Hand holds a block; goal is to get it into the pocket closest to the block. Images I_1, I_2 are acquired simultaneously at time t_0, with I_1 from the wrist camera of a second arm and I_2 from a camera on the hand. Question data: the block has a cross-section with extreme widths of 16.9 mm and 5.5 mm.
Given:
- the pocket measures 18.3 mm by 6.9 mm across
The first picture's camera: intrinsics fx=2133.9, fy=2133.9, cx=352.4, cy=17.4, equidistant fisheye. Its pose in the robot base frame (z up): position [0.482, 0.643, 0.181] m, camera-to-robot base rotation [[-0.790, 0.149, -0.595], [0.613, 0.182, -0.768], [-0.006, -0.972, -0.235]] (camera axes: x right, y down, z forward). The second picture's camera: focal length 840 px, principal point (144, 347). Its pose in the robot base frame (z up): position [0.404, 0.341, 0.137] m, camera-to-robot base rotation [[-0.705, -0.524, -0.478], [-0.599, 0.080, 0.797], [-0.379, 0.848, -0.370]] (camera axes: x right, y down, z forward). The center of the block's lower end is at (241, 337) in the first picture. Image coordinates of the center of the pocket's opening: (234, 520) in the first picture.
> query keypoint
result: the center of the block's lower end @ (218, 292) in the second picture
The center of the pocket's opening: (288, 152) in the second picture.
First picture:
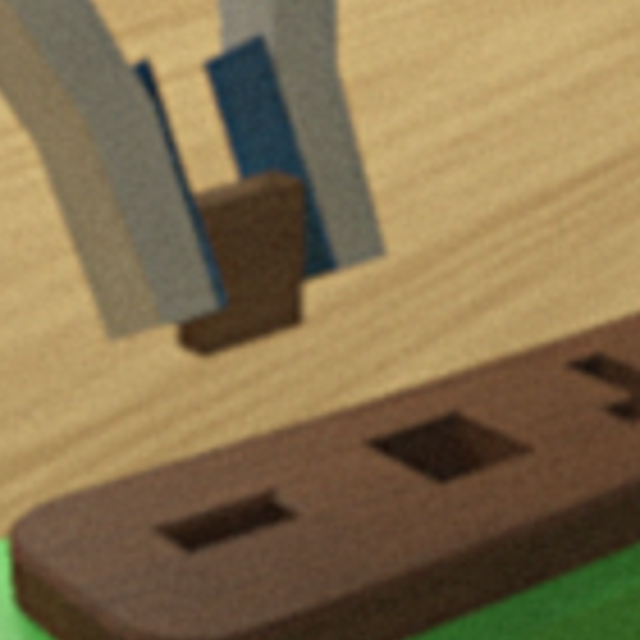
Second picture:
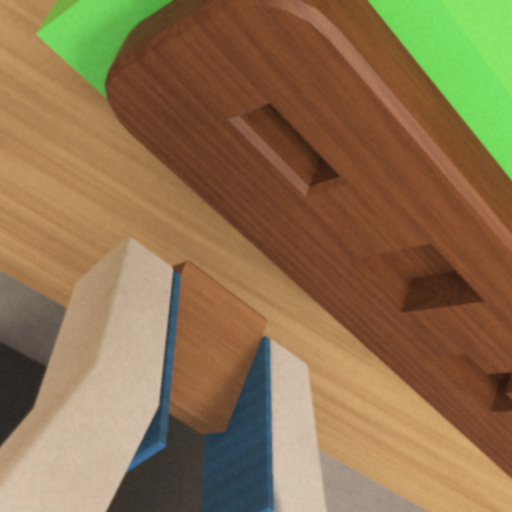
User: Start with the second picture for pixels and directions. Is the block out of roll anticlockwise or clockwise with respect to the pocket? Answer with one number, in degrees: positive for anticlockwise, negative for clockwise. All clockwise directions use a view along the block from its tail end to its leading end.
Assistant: 5

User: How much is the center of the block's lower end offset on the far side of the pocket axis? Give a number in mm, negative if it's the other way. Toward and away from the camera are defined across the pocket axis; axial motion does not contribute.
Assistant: 2.3
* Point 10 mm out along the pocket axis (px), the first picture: (232, 452)
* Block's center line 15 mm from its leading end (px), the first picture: (238, 226)
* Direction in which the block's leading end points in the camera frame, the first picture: [0.01, 0.97, 0.24]
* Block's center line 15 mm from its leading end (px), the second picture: (183, 376)
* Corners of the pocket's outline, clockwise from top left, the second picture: (236, 121), (267, 108), (338, 181), (306, 191)
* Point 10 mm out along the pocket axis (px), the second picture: (268, 200)
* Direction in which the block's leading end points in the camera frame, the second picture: [0.38, -0.85, 0.37]
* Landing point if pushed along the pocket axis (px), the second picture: (275, 156)
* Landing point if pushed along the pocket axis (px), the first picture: (246, 527)
